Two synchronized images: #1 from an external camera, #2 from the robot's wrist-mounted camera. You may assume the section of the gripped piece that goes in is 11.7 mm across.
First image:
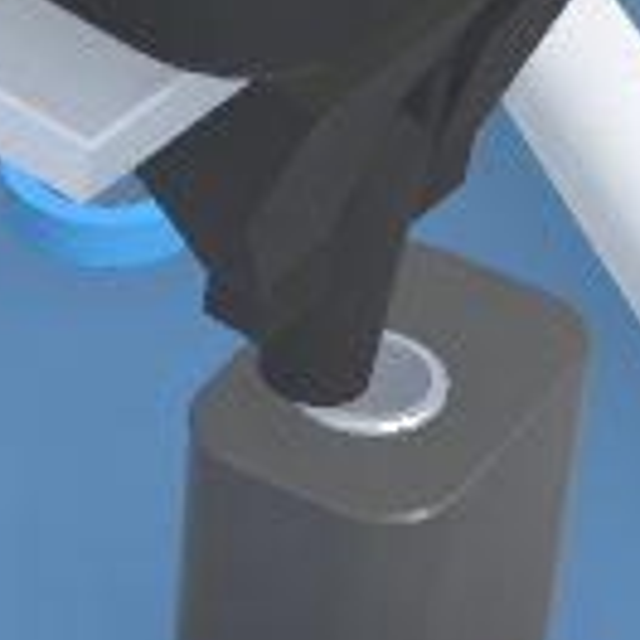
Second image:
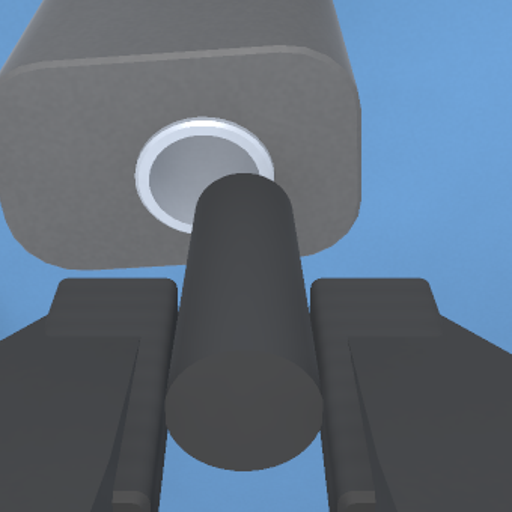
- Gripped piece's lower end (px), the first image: [314, 368]
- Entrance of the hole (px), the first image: [367, 375]
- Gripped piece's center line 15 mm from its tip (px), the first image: [339, 246]
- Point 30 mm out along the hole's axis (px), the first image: [395, 112]
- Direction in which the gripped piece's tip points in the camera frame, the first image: [-0.14, 0.66, 0.74]
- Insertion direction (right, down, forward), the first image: [-0.07, 0.70, 0.71]
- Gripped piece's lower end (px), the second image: [243, 215]
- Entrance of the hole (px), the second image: [204, 182]
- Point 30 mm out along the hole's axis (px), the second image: [188, 414]
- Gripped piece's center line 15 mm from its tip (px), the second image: [243, 304]
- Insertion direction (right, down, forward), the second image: [0.00, -0.47, 0.88]
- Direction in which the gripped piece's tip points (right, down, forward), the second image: [0.00, -0.38, 0.92]
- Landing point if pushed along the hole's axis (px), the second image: [243, 206]
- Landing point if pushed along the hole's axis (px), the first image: [313, 382]

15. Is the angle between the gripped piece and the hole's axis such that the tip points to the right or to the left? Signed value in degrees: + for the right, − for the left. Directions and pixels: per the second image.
0

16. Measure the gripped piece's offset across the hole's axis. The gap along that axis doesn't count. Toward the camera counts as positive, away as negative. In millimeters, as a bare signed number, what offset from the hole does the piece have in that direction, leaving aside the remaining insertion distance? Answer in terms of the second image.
-3

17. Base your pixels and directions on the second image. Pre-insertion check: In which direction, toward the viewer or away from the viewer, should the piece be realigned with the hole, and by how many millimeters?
Toward the viewer, 3 mm

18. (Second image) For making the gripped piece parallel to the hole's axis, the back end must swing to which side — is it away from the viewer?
Yes

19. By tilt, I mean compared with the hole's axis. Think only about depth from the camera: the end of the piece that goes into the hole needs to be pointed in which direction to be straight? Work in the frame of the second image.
Toward the camera

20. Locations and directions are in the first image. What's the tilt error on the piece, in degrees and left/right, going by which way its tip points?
5° left

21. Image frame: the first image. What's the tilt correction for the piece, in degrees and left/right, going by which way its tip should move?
5° right
